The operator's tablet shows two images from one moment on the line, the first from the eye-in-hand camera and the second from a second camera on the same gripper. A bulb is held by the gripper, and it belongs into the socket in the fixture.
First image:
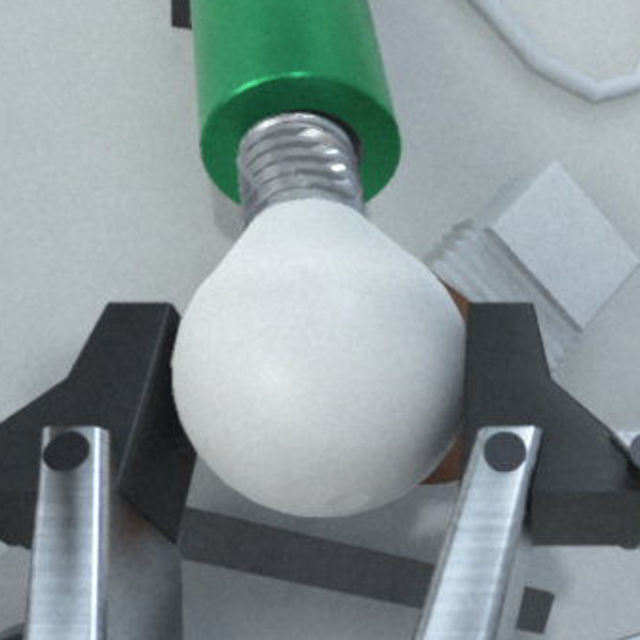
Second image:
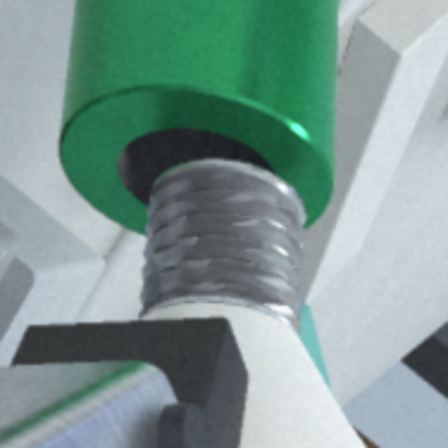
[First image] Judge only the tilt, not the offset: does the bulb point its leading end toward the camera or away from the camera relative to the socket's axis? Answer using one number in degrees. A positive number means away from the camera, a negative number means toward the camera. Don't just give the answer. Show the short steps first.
If it were straight, the bulb would be seen about 43° from end-on
It's seen about 43° from end-on
Its back end leans 43 - 43 = 0°
Answer: 0
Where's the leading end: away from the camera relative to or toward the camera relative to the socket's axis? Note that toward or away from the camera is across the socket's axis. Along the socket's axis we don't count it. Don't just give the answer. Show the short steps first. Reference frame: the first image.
The first image: leading end at (296, 155), socket at (304, 155)
The second image: leading end at (228, 203), socket at (199, 179)
Let g be the gap along the axis, d the offset away from the first image's camera, and s the offset to the right in the first image
s ≈ -1.2 mm
In the first image it looks 0.0 mm out along the axis: 0.68 g + 0.73 d = 0.0
In the second image it looks 3.2 mm across the axis (right is positive): -0.98 d + 0.21 s = 3.2
Solving: g = 3.8 mm, d = -3.5 mm
Answer: Toward
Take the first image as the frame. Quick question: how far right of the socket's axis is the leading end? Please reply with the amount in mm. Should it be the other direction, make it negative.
-1.2
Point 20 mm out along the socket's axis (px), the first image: (320, 255)
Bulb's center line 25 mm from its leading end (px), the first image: (316, 289)
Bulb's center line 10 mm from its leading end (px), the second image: (223, 284)
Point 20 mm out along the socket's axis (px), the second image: (188, 341)
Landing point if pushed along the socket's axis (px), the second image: (230, 174)
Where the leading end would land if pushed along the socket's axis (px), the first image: (294, 137)
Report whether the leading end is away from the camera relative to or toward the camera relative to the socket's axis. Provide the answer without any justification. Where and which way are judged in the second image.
Toward
